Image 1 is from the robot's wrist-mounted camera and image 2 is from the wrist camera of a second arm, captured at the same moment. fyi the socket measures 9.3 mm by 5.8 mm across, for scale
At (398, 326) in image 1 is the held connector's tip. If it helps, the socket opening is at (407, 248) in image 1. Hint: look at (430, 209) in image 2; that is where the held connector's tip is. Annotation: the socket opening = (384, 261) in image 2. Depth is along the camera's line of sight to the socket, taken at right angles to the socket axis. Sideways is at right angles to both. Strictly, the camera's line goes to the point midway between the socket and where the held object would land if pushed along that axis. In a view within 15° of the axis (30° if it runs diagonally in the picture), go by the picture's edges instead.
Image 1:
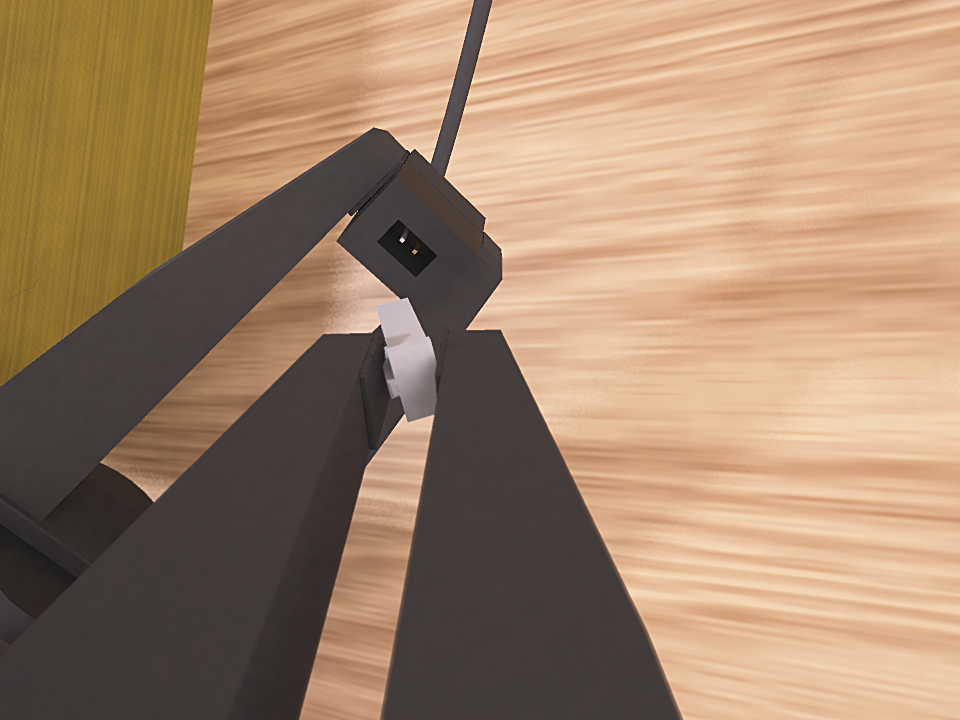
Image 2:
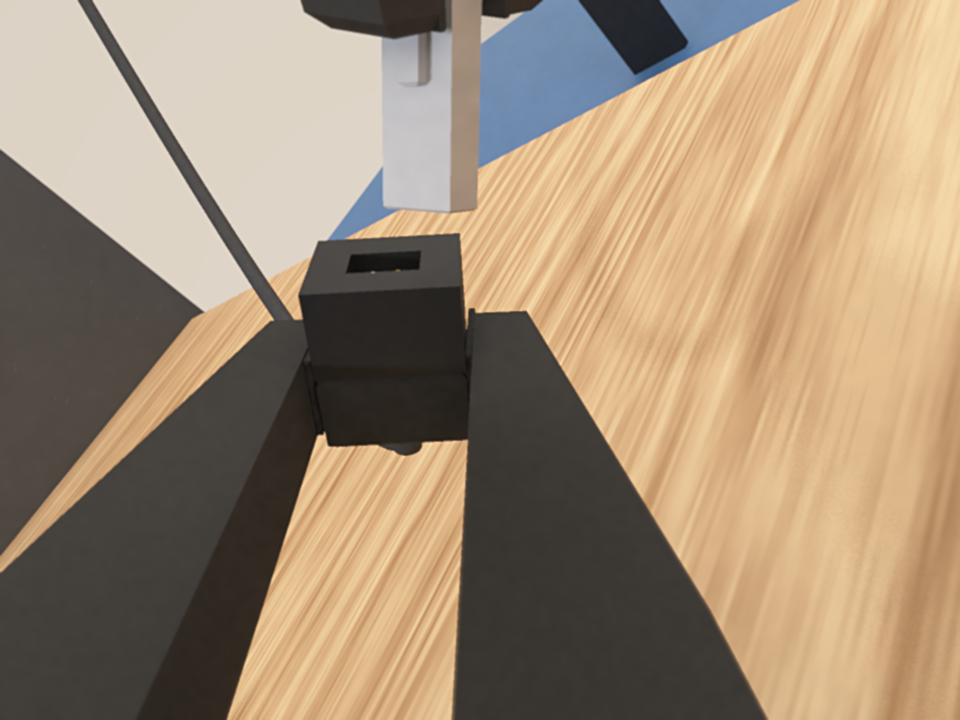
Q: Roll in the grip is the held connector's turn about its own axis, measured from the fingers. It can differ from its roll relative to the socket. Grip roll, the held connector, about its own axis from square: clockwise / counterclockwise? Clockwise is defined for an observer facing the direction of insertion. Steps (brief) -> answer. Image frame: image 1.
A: Across its tip, its midline runs from (382, 330) to (414, 322)
Square in the fingers, that would run from (382, 328) to (414, 325)
So it's rolled about 11° counterclockwise
Final answer: counterclockwise
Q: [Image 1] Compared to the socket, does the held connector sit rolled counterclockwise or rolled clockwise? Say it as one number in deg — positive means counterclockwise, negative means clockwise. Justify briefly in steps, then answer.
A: Across its tip, its midline runs from (382, 330) to (414, 322)
Matched to the socket, that would run from (387, 338) to (409, 314)
So it's rolled about 33° clockwise
Final answer: -33
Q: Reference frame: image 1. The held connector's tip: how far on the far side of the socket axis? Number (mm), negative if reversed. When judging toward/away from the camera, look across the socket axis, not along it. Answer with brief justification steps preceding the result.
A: Image 1: tip at (398, 326), socket at (407, 248)
Image 2: tip at (430, 209), socket at (384, 261)
Let g be the gap along the axis, d the offset away from image 1's camera, and s the offset to the right in image 1
s ≈ 3.6 mm
In image 1 it looks 12.5 mm out along the axis: 0.35 g + 0.93 d - 0.03 s = 12.5
In image 2 it looks 5.2 mm out along the axis: 0.91 g - 0.41 d + 0.1 s = 5.2
Solving: g = 9.8 mm, d = 9.9 mm
Final answer: 9.9
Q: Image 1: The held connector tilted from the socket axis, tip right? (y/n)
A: no
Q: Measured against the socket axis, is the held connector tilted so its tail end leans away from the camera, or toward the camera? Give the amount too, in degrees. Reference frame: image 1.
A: toward, 14 deg
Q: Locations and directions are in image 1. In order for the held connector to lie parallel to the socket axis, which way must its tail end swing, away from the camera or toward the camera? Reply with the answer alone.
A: away
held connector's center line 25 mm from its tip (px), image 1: (415, 373)
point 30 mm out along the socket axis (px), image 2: (351, 5)
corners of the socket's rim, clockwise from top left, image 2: (350, 254), (421, 250), (419, 269), (345, 273)
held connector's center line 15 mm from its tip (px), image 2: (430, 67)
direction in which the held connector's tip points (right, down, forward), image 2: [-0.02, 0.96, 0.28]
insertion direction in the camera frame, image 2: [0.05, 0.84, 0.54]
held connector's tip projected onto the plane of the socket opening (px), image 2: (437, 287)
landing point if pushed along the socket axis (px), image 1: (406, 304)
